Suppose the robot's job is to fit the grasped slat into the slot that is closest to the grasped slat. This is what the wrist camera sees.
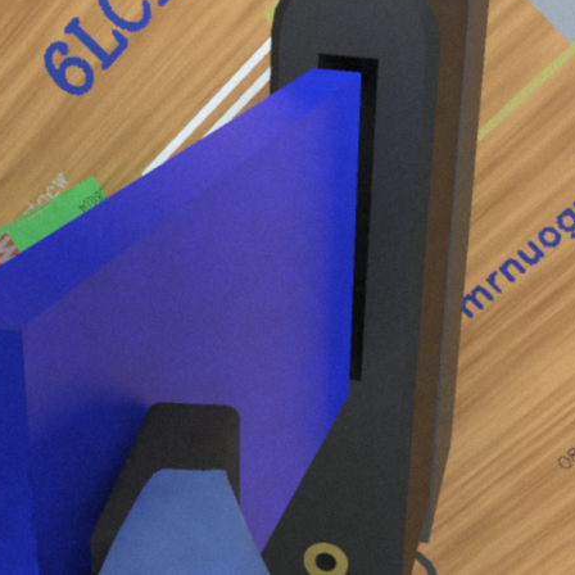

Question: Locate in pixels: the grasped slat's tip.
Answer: (331, 239)
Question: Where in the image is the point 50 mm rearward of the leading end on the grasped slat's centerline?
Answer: (202, 395)
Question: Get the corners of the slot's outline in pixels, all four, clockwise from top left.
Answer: (318, 53), (378, 58), (361, 381), (306, 374)
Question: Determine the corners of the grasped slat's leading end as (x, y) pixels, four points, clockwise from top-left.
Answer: (313, 68), (361, 72), (348, 394), (305, 388)
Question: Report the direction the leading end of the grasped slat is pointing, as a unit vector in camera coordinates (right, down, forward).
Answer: [0.19, -0.31, 0.93]
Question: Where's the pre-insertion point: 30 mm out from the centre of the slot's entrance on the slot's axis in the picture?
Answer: (290, 302)
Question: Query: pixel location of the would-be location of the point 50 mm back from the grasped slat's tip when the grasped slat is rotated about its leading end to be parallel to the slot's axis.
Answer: (226, 401)
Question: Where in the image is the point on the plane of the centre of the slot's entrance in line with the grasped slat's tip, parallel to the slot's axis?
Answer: (341, 224)
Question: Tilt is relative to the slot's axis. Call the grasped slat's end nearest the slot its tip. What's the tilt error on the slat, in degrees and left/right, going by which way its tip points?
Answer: 3° right
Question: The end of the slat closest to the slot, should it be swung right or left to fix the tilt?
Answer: It should be swung left.
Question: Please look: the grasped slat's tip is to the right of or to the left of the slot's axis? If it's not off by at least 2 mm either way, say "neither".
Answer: neither
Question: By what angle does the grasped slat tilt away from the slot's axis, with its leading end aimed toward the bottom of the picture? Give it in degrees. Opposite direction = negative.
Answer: 1
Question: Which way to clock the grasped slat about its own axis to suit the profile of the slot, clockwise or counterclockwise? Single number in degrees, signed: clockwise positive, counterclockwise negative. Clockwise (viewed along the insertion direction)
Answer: 1
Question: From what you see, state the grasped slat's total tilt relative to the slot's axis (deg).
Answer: 3 deg
